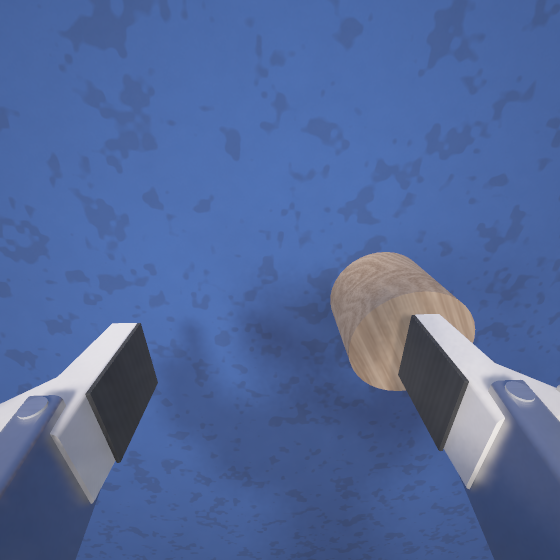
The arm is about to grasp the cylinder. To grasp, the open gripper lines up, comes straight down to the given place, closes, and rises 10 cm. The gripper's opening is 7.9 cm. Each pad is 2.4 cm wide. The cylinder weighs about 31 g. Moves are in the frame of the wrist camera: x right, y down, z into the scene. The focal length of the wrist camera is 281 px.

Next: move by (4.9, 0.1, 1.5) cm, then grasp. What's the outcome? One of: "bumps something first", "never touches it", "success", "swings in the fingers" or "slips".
success

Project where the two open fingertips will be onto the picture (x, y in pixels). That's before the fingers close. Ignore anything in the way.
(304, 346) and (518, 340)

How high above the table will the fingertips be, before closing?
3.1 cm
